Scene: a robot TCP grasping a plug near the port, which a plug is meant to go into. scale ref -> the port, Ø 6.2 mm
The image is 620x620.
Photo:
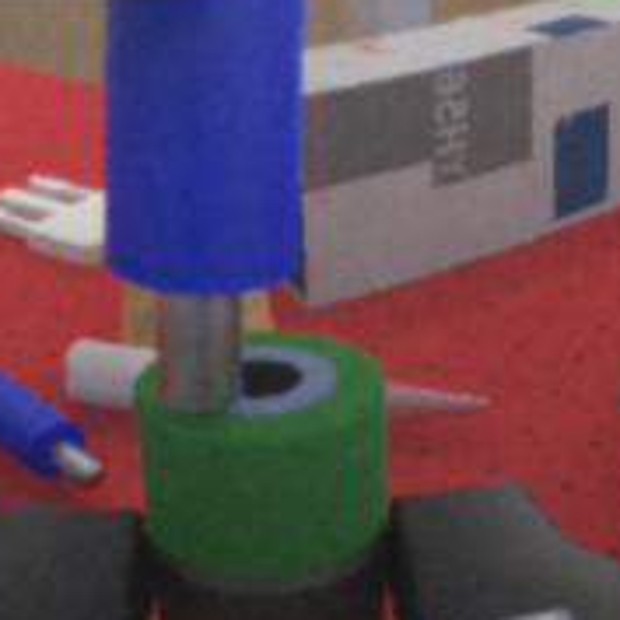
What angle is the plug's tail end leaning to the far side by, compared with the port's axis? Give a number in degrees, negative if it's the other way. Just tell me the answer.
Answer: -1

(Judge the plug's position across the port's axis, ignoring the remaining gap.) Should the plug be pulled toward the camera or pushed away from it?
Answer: pushed

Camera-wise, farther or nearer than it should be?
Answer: Nearer

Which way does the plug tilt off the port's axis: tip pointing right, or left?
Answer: Left

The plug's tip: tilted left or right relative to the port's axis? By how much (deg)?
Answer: Left, 4°

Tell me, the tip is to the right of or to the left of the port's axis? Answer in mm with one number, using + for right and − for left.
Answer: -4

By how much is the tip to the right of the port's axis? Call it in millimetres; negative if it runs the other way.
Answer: -4

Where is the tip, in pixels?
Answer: (199, 402)

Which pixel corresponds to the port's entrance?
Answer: (258, 378)

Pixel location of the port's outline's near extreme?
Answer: (261, 399)

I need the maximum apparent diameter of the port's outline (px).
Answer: 90 px

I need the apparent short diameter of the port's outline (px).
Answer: 39 px

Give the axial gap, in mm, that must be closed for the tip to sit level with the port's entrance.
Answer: 0 mm

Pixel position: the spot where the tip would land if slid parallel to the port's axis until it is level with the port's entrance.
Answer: (199, 405)

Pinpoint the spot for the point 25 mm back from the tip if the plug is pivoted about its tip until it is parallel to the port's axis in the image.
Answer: (177, 50)

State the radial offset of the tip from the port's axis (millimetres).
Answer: 5 mm
